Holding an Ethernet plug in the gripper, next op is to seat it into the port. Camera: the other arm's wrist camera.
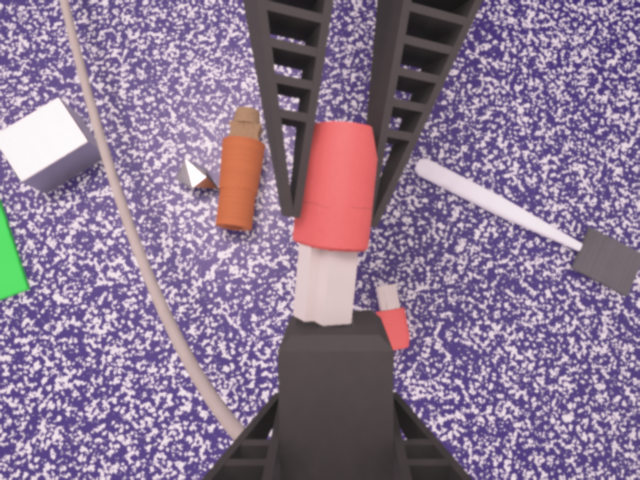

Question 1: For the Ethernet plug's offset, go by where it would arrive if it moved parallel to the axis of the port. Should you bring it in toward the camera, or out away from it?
Out away from it

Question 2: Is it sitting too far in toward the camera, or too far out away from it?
Too far in toward the camera

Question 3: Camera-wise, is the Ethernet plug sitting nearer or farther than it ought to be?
nearer

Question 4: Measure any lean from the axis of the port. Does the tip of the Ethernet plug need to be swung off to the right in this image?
Yes.

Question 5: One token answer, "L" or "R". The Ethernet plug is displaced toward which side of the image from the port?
L
